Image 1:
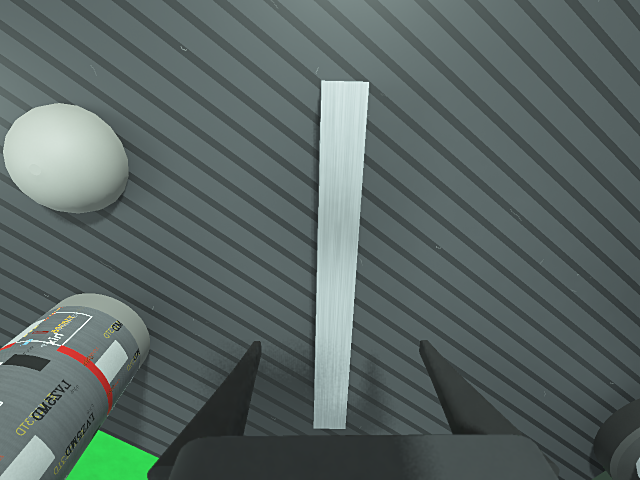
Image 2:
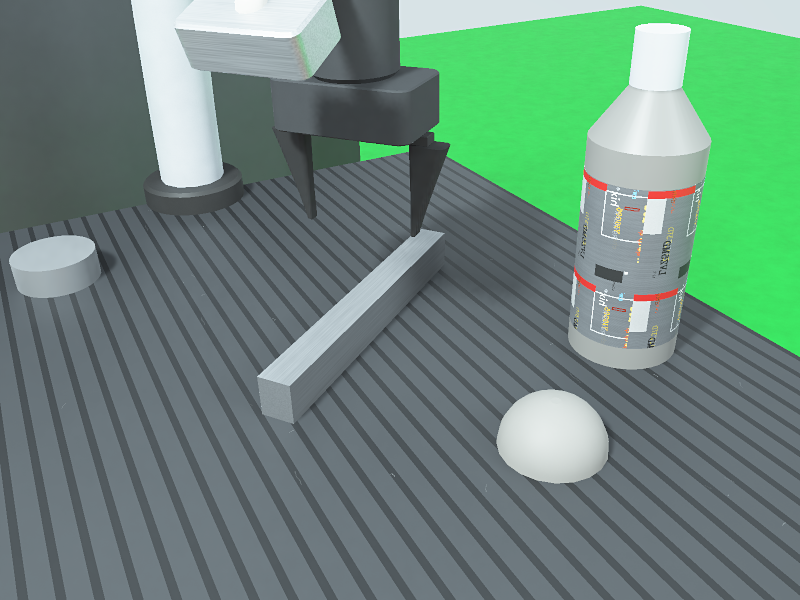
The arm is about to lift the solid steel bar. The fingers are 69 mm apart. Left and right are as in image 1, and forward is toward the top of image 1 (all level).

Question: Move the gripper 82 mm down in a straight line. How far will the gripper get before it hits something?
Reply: About 76 mm
